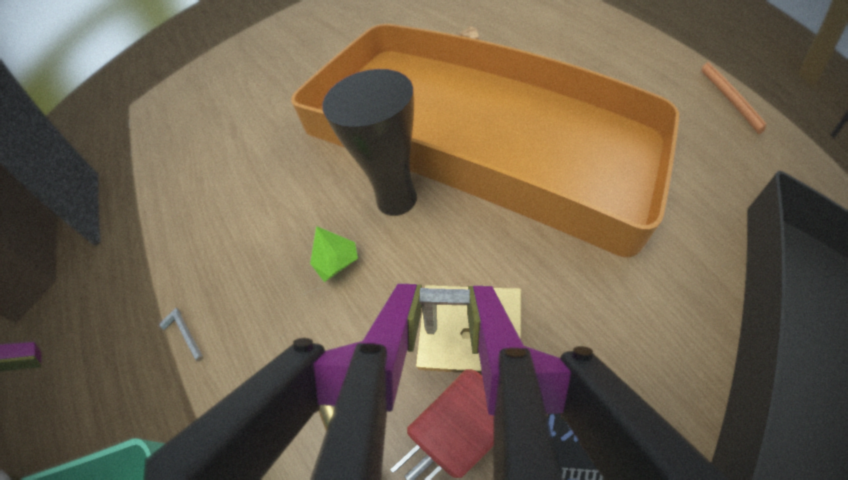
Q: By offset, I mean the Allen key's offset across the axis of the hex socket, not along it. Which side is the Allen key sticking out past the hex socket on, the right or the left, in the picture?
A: left
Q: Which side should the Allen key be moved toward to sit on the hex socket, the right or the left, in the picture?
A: right
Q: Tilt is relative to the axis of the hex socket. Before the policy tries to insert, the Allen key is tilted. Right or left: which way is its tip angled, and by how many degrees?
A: Left, 4 degrees
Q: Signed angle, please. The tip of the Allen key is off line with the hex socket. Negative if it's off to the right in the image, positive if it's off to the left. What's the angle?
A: 4°
